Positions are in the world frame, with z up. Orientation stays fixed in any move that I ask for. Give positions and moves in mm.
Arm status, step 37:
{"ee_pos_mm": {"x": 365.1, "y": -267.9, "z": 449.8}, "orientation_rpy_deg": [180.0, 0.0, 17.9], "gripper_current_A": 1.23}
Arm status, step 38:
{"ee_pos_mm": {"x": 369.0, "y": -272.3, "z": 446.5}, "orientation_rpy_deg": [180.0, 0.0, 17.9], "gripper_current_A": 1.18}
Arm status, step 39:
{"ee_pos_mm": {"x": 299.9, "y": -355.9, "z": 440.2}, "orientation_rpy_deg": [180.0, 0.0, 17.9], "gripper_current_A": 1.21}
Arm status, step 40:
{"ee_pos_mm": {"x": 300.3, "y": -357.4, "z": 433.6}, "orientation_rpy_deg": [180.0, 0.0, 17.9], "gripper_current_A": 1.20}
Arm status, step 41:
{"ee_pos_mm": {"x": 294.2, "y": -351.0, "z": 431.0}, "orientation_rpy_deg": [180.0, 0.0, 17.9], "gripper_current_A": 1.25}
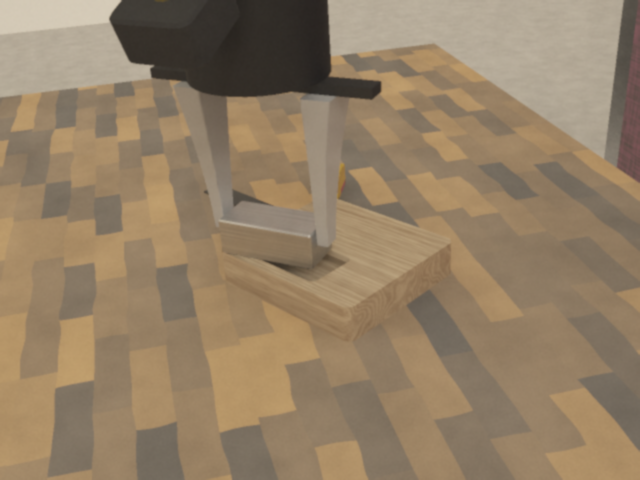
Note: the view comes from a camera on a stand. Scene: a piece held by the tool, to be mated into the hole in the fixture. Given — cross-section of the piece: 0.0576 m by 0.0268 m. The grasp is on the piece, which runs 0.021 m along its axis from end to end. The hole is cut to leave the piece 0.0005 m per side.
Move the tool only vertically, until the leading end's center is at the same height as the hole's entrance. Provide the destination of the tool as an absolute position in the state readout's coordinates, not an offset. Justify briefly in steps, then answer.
Now at {"x": 294.2, "y": -351.0, "z": 431.0}
Move by {"x": 0.0, "y": 0.0, "z": -0.2}
x: 294.2 + 0.0 = 294.2
y: -351.0 + 0.0 = -351.0
z: 431.0 - 0.2 = 430.8
Answer: {"x": 294.2, "y": -351.0, "z": 430.8}
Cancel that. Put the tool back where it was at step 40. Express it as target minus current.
{"x": 6.1, "y": -6.4, "z": 2.6}
